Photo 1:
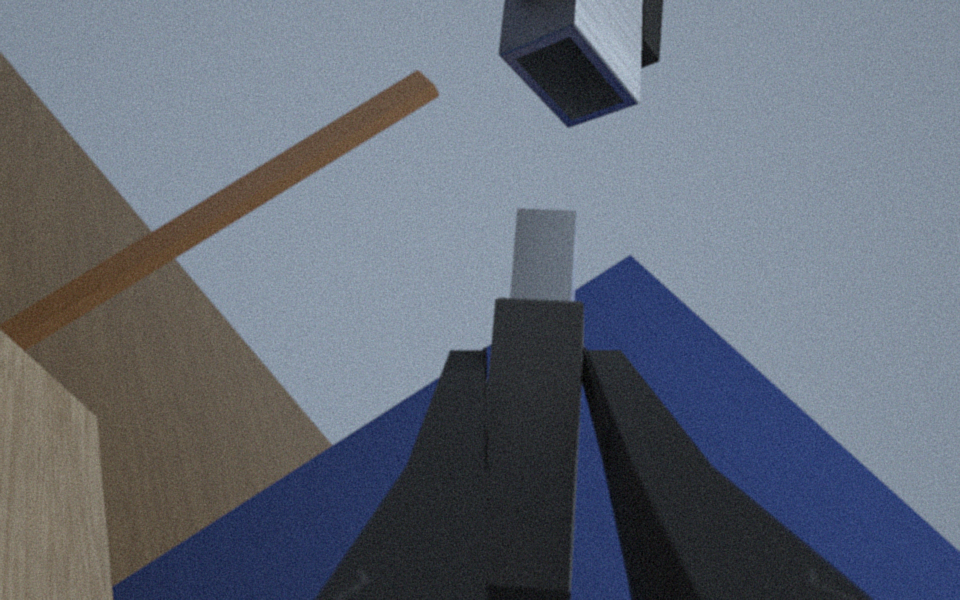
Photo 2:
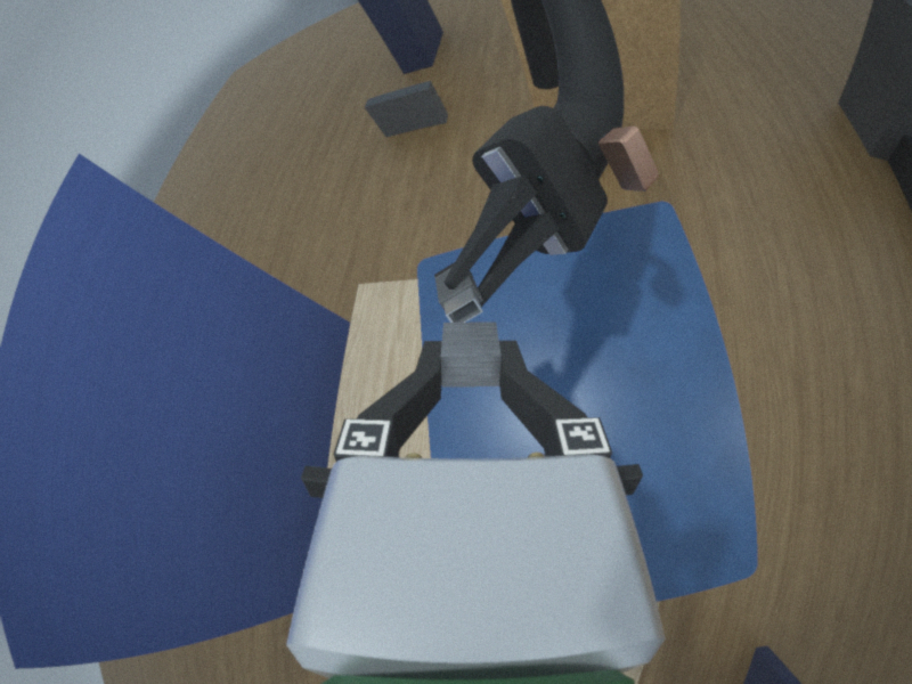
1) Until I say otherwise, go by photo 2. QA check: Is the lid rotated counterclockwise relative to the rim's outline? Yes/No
No

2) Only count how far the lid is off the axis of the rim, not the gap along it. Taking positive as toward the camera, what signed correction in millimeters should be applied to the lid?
-2 mm

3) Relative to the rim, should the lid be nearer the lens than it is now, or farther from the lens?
Farther

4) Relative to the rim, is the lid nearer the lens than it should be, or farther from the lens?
Nearer

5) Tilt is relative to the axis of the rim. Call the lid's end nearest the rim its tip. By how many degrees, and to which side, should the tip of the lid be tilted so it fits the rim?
7° to the left

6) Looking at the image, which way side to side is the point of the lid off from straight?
Right

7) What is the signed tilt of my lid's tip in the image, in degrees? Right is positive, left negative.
7°

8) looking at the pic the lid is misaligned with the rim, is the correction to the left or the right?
to the right

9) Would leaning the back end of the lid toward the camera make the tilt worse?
No
